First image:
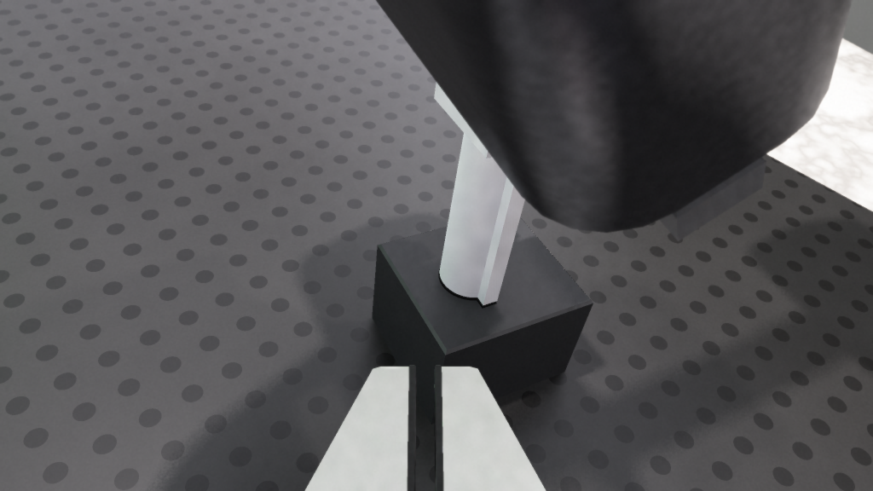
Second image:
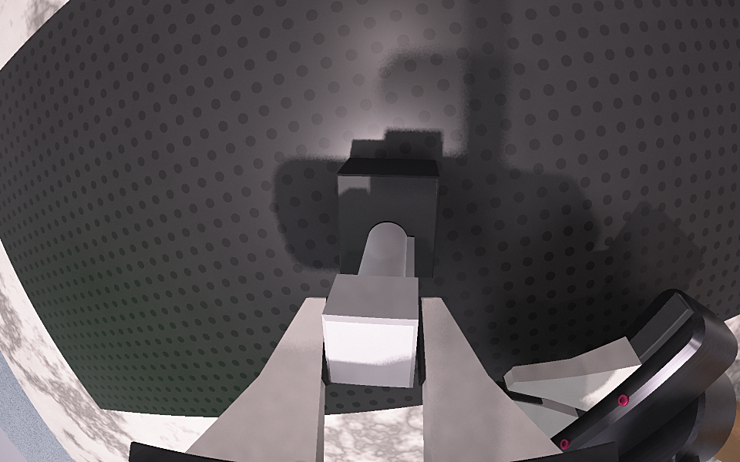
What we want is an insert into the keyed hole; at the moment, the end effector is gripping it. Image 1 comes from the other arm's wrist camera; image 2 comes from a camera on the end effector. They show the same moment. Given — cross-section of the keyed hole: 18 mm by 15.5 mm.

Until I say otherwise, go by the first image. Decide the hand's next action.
It's lined up and straight, so guide it straight in.
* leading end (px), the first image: (469, 276)
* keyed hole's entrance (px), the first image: (469, 277)
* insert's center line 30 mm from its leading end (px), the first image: (490, 183)
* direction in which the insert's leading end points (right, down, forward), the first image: [-0.11, 0.71, 0.69]
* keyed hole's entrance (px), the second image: (387, 239)
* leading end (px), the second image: (387, 240)
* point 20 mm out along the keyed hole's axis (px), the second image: (383, 263)
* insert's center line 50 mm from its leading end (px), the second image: (376, 315)
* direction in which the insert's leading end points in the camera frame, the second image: [0.10, -0.38, 0.92]
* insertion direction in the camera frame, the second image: [0.10, -0.38, 0.92]
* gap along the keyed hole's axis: 0 mm
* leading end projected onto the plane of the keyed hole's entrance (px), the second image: (387, 239)
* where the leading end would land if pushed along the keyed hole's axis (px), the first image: (469, 277)
